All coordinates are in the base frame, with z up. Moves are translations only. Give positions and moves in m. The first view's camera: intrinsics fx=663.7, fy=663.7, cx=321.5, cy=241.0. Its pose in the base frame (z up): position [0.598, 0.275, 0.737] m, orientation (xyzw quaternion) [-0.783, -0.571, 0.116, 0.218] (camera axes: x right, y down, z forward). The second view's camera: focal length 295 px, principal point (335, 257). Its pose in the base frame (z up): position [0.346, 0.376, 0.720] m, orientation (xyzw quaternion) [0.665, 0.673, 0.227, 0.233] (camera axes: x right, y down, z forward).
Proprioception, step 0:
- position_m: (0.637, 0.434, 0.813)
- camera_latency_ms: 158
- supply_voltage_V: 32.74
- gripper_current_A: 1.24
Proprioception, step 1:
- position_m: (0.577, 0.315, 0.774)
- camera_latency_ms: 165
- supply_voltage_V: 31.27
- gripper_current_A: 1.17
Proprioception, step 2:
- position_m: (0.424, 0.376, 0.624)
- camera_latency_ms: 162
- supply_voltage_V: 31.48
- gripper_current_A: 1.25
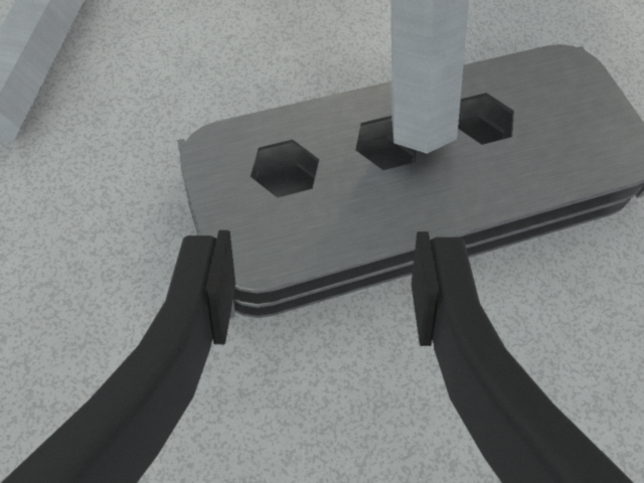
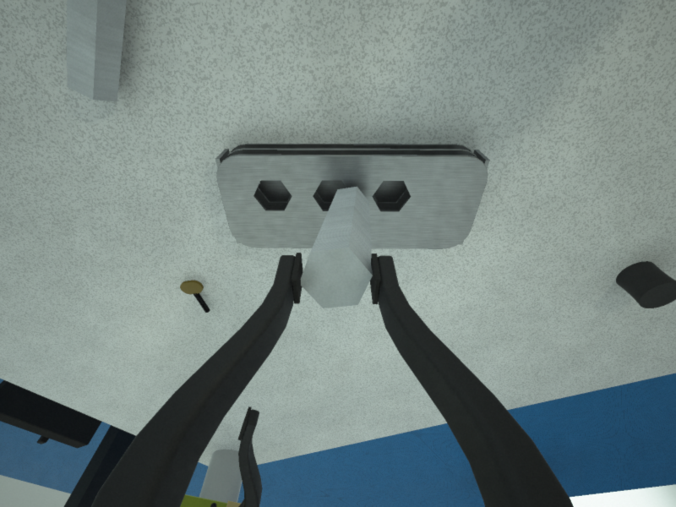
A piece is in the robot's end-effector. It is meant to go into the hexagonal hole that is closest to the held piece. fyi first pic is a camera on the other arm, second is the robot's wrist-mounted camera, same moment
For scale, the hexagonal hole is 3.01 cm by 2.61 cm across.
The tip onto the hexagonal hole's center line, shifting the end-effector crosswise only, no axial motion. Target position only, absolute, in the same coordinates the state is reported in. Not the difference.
(0.421, 0.362, 0.624)
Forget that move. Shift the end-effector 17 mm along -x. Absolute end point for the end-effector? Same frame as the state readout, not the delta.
(0.407, 0.376, 0.624)
